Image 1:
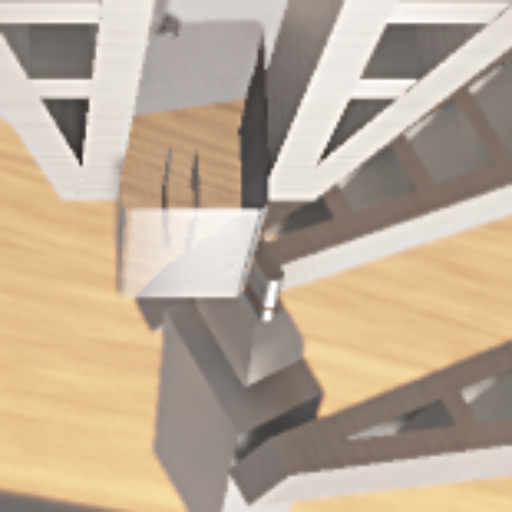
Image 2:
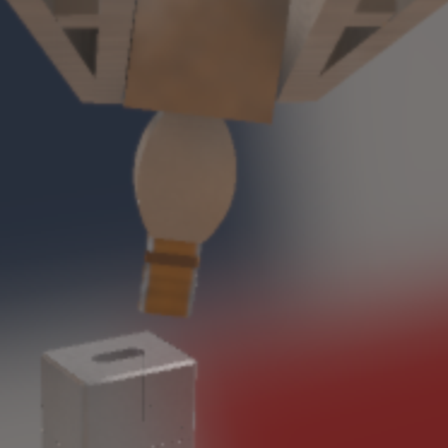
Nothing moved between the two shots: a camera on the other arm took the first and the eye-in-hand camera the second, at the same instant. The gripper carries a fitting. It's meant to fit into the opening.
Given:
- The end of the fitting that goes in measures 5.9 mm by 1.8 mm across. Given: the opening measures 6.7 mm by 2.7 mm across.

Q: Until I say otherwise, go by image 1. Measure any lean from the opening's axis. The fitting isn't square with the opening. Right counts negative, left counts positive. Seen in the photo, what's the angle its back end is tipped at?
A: -2.1°
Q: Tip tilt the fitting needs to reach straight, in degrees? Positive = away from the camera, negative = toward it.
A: -7.5°
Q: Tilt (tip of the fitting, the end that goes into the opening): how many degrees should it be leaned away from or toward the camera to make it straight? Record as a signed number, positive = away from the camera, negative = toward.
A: -7.5°
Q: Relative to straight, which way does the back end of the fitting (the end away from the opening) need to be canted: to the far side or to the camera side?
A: Far side
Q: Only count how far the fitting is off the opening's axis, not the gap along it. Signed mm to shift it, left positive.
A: 8.0 mm
